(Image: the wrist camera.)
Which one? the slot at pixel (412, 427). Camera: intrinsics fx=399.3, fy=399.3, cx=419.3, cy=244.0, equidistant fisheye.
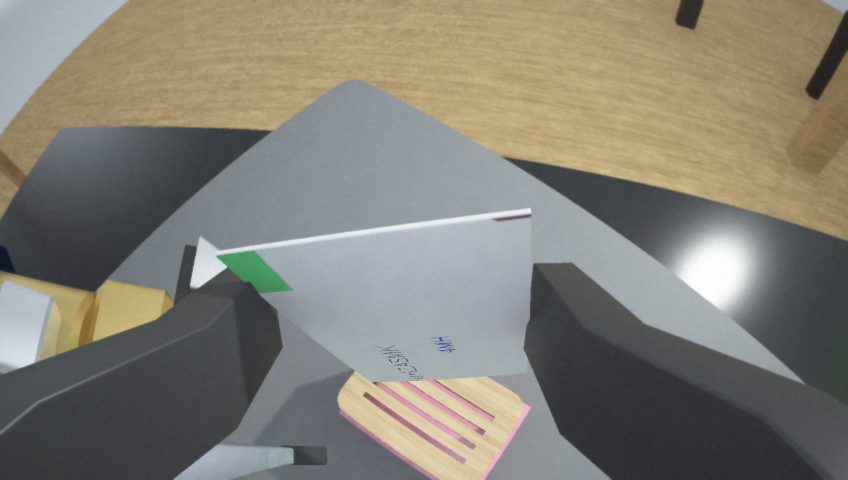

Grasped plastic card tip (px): (446, 378)
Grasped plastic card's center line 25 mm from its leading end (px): (431, 356)
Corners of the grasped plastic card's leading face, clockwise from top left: (375, 379), (522, 370), (522, 373), (374, 382)
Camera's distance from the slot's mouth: 18.4 cm
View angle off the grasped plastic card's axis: 17°
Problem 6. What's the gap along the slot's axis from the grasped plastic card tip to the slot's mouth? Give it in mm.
Hard to tell from nearly end-on: probably 41 to 61 mm. A look from the side would help.
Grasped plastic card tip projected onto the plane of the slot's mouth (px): (450, 397)
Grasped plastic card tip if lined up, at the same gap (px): (396, 418)
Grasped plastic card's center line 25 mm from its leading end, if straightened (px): (443, 361)
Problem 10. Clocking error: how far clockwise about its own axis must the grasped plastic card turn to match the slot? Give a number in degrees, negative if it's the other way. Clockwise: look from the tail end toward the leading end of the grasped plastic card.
35
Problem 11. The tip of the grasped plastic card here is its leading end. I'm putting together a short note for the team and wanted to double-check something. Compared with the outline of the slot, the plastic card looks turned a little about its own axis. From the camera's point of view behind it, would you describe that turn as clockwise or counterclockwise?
Counterclockwise
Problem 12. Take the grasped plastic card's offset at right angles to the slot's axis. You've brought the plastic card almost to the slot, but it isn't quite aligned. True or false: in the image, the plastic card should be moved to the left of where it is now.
True
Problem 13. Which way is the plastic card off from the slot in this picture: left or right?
right
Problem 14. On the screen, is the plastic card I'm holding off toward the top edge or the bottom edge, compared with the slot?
top
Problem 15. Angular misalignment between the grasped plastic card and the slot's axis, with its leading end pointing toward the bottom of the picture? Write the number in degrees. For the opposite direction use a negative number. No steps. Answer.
4
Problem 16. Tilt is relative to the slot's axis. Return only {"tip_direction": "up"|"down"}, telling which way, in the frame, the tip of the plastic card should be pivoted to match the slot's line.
{"tip_direction": "up"}
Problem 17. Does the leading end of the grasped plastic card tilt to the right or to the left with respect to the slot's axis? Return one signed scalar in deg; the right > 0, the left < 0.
8
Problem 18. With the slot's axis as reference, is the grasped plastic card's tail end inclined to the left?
Yes
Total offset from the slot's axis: 22 mm
